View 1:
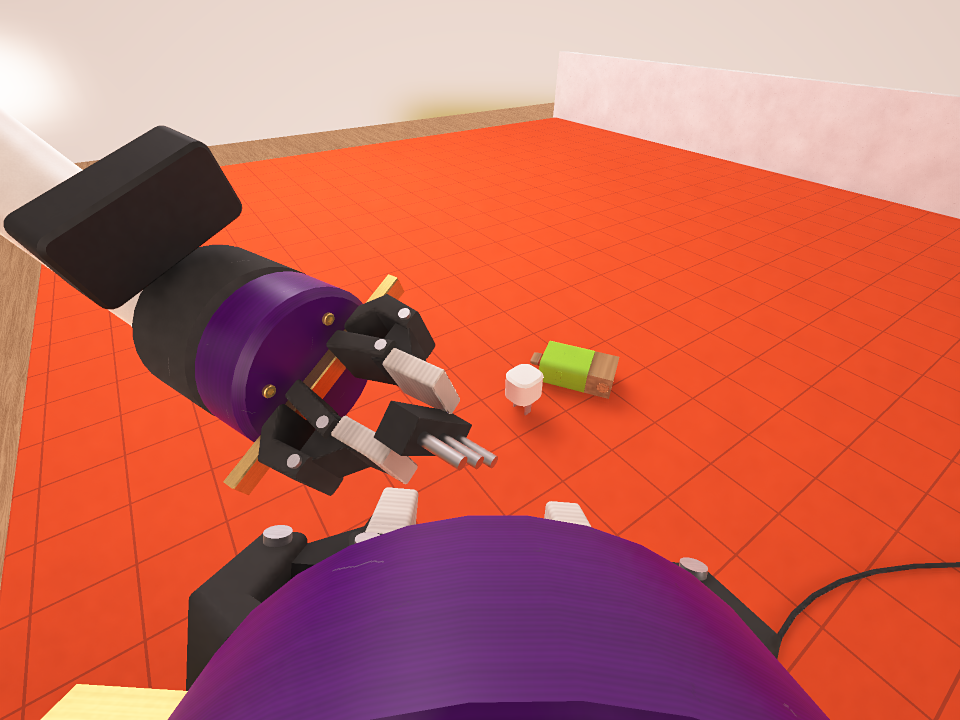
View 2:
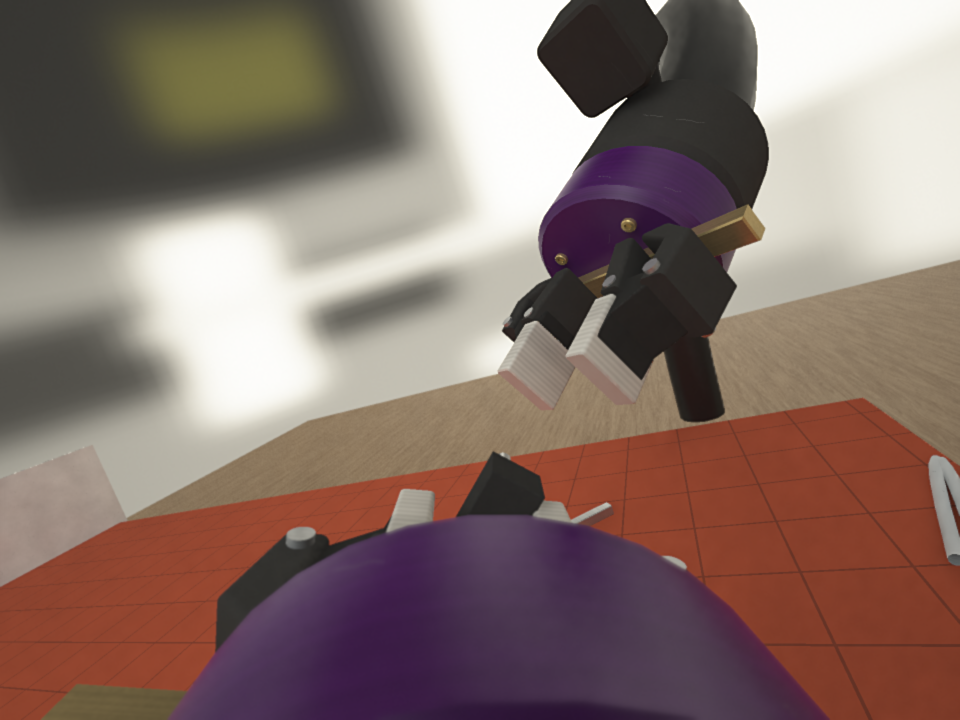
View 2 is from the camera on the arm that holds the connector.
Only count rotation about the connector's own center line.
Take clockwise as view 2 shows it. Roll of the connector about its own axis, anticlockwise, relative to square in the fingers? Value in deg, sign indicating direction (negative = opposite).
-22
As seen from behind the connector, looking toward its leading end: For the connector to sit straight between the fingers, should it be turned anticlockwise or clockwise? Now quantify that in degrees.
22° anticlockwise
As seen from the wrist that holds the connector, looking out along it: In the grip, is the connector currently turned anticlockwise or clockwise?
clockwise
